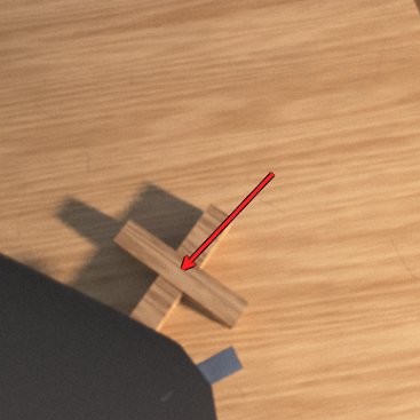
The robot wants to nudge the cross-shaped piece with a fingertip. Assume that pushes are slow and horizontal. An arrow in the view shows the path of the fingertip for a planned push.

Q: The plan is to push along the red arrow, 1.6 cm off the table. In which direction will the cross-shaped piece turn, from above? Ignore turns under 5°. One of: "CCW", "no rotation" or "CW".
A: no rotation
